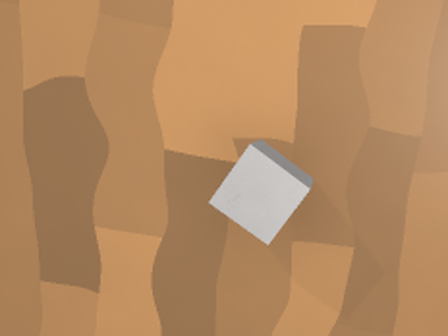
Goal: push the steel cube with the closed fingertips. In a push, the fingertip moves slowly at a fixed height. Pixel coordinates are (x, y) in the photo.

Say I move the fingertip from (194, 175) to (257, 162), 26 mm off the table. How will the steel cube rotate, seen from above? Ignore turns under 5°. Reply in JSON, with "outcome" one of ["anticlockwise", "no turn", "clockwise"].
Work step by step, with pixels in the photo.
In the photo, it goes mostly right.
The center of mass is at (264, 190). Projected to the push's height, it's at (261, 193).
The push's line passes above the center of mass.
Pushing right, above the center of mass, turns it clockwise.
Answer: {"outcome": "clockwise"}
